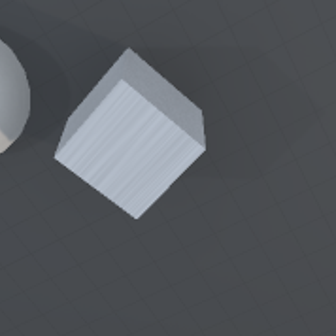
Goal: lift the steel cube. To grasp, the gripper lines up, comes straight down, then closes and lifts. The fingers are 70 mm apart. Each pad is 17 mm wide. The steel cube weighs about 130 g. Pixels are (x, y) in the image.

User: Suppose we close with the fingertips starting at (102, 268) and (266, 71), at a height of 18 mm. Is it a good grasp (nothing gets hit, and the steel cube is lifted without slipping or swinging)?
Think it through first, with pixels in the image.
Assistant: Way in: clear.
The fingers overlap it by 8 mm from their tips.
Width at the pads: 25 mm
Once gripped, the pads press on it head-on.
Weight: about 130 g
Center of mass: (132, 132), 11 mm horizontally from the middle of where it's gripped
The pads can hold that.
Answer: Yes
